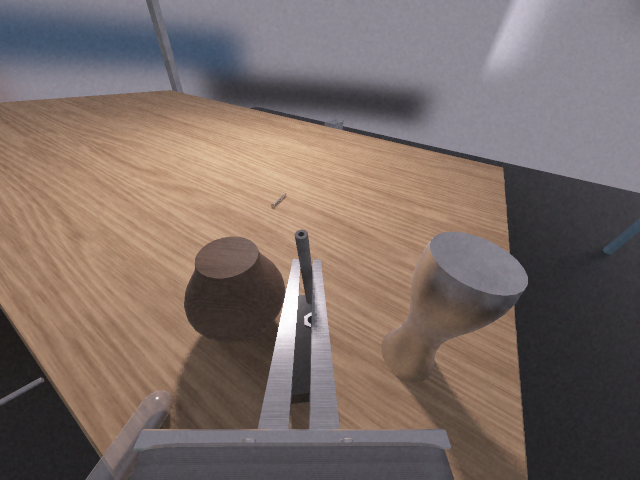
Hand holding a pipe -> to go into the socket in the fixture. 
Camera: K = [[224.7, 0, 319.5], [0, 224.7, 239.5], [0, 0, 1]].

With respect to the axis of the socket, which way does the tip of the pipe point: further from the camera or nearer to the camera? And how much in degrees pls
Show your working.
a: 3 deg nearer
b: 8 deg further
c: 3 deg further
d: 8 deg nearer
Tip at (310, 300)
50 mm back along its center line: (306, 267)
If it were straight, that would be at (313, 260)
The difference has a component of 6.6 px nearer to the camera
At about 1.0 px/mm, that's 6.6 / 1.0 = 6.6 mm
Its rear end leans asin(6.6 / 50) = 8° that way, so its tip points further from the camera
So: b
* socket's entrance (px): (311, 319)
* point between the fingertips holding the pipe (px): (306, 262)
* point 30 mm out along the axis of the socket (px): (313, 301)
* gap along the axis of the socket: 31.9 mm
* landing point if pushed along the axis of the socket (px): (309, 319)
